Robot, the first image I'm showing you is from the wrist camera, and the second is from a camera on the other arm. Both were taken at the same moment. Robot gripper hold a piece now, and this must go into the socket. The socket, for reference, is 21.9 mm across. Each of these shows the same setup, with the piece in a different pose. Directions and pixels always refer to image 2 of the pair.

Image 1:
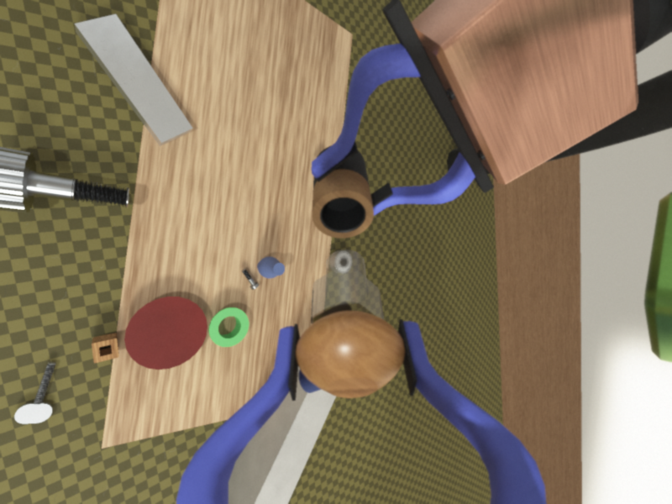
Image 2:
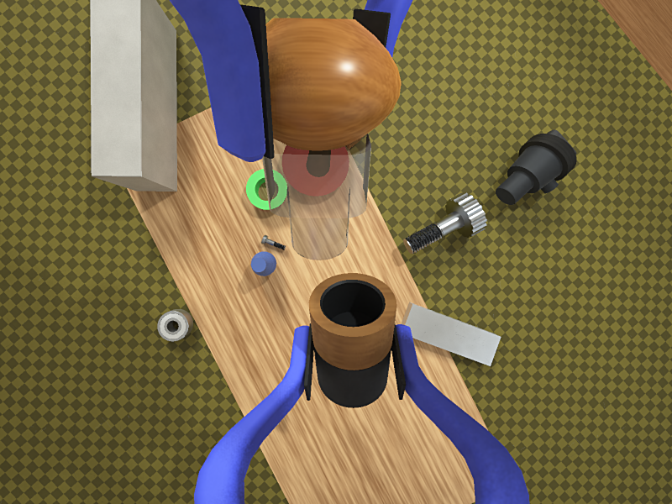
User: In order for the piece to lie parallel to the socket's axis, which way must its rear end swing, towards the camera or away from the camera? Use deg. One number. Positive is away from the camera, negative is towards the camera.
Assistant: +1.4
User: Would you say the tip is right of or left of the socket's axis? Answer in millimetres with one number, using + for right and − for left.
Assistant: -10.6
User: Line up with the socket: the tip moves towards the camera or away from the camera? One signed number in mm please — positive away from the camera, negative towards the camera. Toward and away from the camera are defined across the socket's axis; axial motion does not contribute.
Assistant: -8.6
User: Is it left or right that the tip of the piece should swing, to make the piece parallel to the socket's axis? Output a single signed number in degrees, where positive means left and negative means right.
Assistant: -2.4
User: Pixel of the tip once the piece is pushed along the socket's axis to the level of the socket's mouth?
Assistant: (323, 286)
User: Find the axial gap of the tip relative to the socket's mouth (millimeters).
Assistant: 19.8 mm

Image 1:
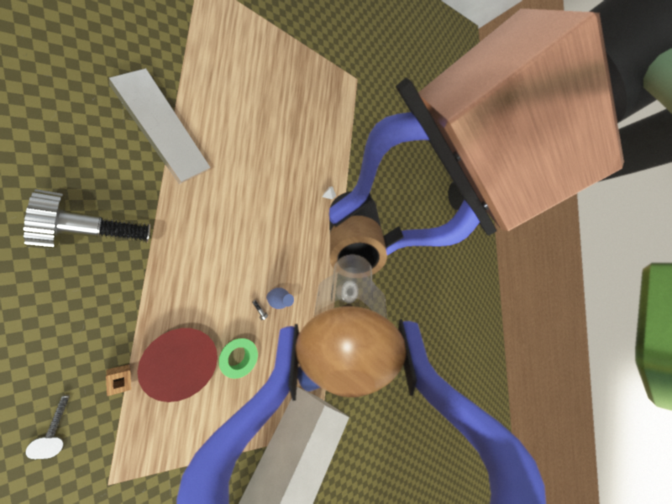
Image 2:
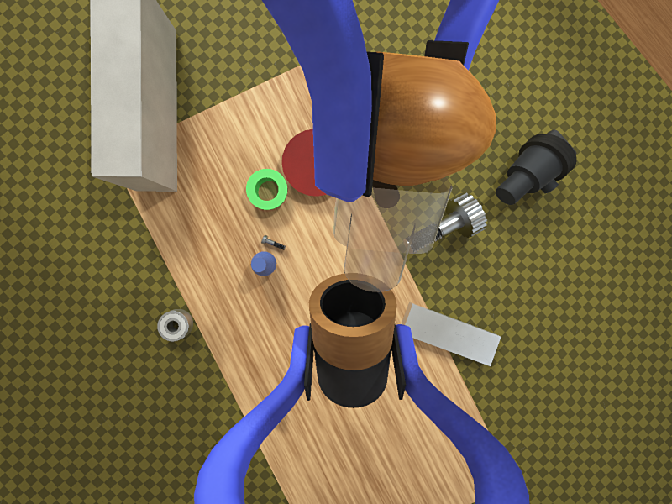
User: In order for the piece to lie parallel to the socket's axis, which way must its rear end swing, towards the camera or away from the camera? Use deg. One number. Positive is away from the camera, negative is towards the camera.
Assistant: -1.5
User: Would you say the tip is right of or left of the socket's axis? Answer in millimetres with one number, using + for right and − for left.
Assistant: +6.5
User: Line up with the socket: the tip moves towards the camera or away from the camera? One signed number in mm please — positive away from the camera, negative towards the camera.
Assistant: -0.6
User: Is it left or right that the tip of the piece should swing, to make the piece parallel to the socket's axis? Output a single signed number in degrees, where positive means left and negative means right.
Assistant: -6.9
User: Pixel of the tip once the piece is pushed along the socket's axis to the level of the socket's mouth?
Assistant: (370, 300)
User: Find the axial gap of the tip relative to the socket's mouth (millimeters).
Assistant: 12.9 mm

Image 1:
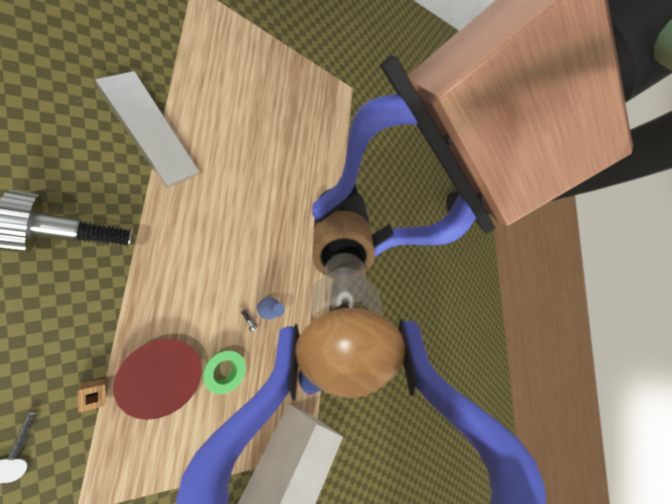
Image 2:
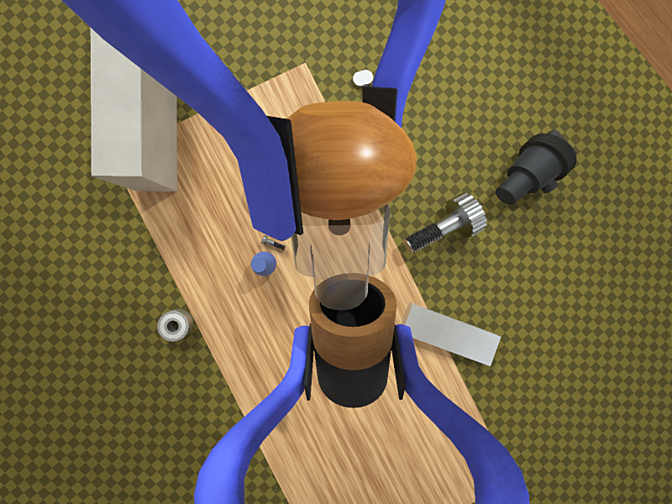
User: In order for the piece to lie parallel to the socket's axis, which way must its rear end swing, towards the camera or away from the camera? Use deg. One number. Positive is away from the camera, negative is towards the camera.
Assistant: 0.0
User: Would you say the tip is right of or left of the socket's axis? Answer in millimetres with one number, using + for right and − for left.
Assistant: -4.0
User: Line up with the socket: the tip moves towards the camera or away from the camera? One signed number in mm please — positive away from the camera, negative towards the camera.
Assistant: -2.6
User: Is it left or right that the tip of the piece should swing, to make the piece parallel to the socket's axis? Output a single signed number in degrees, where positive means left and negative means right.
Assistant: 0.0
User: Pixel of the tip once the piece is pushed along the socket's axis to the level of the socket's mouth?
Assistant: (341, 296)
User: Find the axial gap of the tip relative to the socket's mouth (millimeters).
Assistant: 2.4 mm

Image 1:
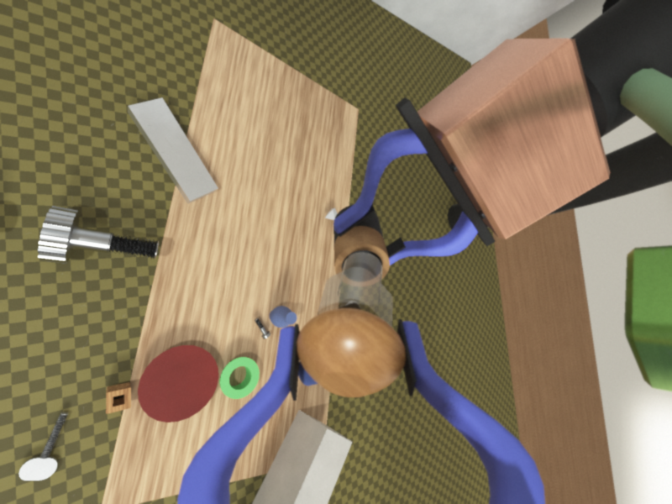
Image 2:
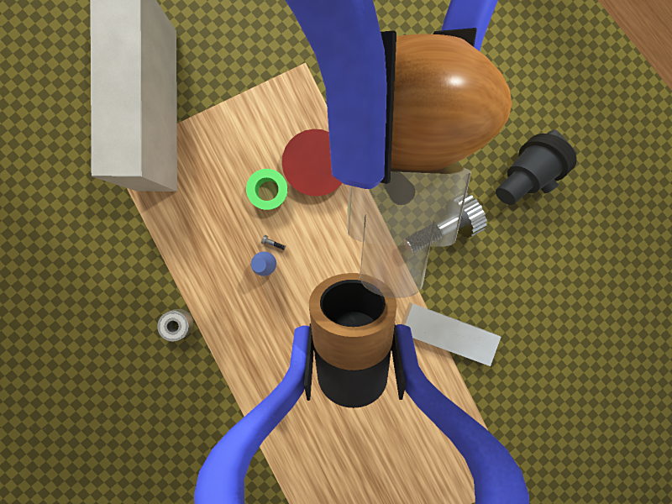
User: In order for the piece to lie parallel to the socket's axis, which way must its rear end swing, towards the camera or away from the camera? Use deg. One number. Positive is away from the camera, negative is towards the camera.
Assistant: -11.5
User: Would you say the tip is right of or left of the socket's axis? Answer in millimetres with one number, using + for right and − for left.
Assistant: +12.2
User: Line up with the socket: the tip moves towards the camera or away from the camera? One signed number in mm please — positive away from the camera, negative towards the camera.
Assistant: +6.0
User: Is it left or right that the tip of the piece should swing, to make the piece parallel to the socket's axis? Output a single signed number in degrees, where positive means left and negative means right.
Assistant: -2.7
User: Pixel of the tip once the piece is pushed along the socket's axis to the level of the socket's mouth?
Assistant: (386, 316)
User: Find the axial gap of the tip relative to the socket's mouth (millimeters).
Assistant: 15.8 mm
